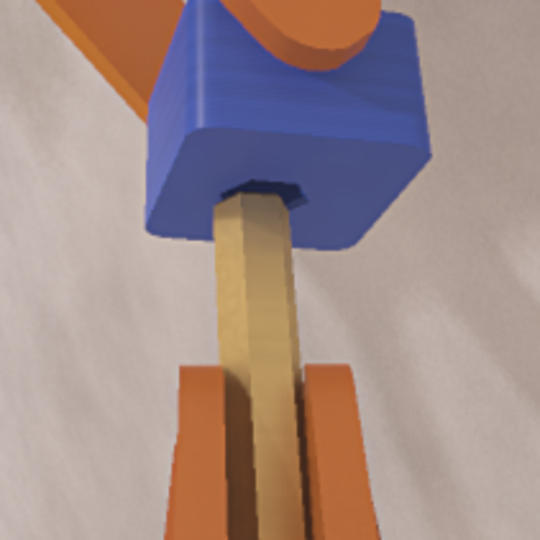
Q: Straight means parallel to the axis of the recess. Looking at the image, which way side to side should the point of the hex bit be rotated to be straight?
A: Right

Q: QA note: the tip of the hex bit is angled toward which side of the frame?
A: Left

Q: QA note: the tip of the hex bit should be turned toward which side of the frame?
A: Right

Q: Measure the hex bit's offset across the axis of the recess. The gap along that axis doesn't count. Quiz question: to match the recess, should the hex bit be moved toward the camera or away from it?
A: Toward it

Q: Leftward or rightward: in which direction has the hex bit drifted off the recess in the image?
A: Leftward
